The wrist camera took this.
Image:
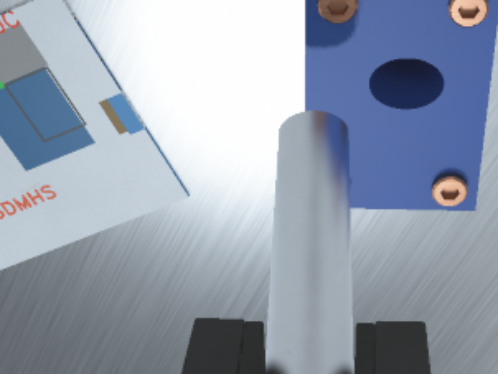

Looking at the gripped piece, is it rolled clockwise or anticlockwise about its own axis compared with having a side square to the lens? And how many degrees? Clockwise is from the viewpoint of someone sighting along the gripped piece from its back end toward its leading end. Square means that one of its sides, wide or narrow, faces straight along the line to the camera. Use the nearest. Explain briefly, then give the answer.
Across its leading end, its midline runs from (278, 133) to (348, 133)
Square to the camera, that would run from (278, 132) to (348, 134)
So it's rolled about 2° anticlockwise
So: 2 degrees anticlockwise

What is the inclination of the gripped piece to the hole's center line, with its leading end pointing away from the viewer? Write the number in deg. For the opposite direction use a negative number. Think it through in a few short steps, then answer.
If it were straight, the gripped piece would be seen about 32° from end-on
It's seen about 32° from end-on
Its back end leans 32 - 32 = 0°
So: 0

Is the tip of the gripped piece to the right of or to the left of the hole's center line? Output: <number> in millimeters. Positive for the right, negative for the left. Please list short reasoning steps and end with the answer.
Leading end at (313, 133), hole at (406, 84)
Gap along the axis ≈ 17.9 mm
Pushed straight in, it lands at (314, 78)
Its miss has a component of 91.9 px to the left
Scale that way ≈ 5.63 px/mm
Offset = 91.9 / 5.63 = 16.3 mm
So: -16.3

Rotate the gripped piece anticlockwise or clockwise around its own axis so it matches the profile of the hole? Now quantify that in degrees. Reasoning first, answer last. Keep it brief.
Across its leading end, its midline runs from (278, 133) to (348, 133)
Matched to the hole, that would run from (278, 132) to (348, 134)
So it's rolled about 2° anticlockwise
So: 2 degrees clockwise
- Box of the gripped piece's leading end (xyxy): [278, 110, 348, 155]
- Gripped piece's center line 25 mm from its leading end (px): (312, 220)
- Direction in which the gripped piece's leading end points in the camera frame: [-0.01, -0.65, 0.76]
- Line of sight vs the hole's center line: 31 degrees
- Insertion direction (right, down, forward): [-0.02, -0.66, 0.75]
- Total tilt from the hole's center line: 1 degree
